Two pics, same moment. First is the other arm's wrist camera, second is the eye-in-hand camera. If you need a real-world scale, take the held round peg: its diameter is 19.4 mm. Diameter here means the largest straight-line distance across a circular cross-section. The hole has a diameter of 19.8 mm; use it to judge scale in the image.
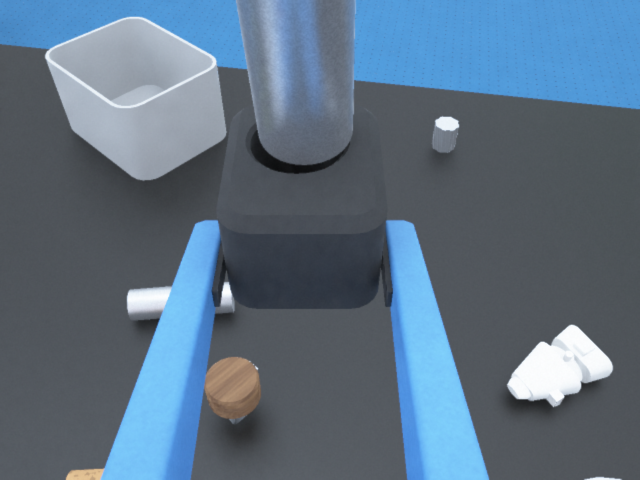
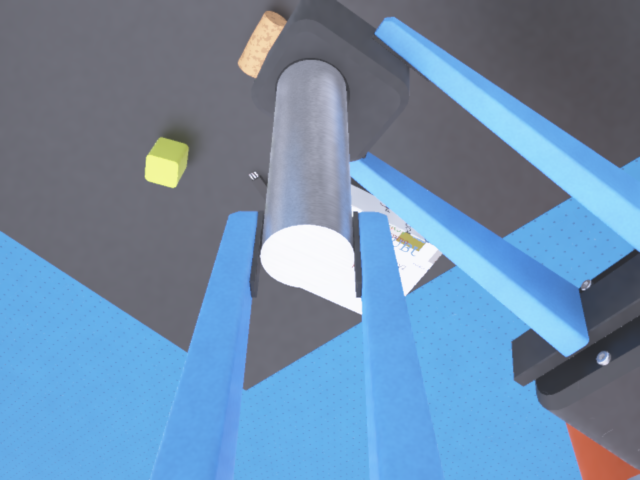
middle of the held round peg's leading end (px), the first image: (305, 128)
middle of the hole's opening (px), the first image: (297, 139)
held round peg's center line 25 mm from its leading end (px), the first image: (297, 25)
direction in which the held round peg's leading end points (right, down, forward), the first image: [0.03, 0.55, 0.83]
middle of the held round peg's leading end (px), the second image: (311, 91)
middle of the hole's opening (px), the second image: (312, 94)
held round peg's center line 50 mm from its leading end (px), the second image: (308, 214)
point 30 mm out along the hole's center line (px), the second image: (296, 148)
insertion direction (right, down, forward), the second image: [0.12, -0.64, 0.76]
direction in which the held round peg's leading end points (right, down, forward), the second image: [0.00, -0.72, 0.69]
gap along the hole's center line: 2.0 mm
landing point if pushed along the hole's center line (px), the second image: (312, 88)
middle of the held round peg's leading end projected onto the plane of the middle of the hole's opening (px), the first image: (305, 136)
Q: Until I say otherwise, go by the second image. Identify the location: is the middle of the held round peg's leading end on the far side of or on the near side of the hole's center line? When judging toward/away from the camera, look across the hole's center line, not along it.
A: near side
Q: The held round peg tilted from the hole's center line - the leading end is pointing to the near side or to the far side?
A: near side
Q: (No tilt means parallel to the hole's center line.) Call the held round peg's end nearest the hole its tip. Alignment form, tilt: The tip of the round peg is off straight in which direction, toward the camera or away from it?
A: The tip is off straight by 5° toward the camera.
